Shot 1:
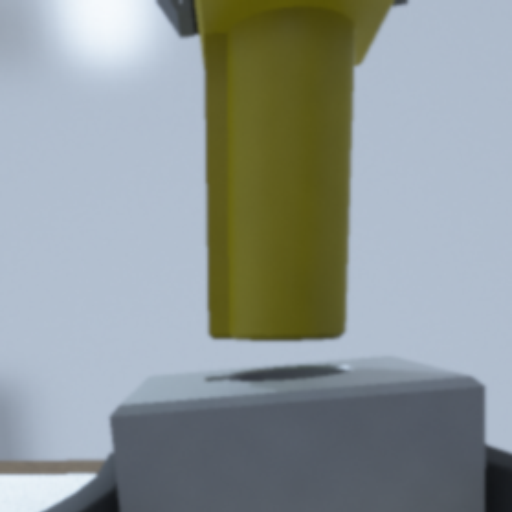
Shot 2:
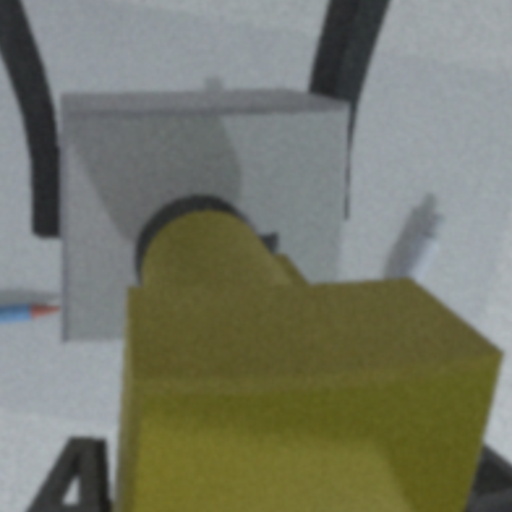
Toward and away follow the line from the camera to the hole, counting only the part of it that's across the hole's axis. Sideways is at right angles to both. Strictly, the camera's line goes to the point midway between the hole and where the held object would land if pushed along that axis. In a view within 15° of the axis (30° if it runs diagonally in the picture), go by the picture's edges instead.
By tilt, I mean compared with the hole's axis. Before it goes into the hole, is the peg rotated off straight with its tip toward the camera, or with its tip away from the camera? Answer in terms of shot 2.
It's rotated with its tip away from the camera.
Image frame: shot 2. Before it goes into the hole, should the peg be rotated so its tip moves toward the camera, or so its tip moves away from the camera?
It should be rotated so its tip moves toward the camera.
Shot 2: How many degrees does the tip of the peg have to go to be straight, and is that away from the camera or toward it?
2.4°, toward the camera
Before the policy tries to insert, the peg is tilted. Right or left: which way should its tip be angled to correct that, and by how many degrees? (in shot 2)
Left, 3.2 degrees
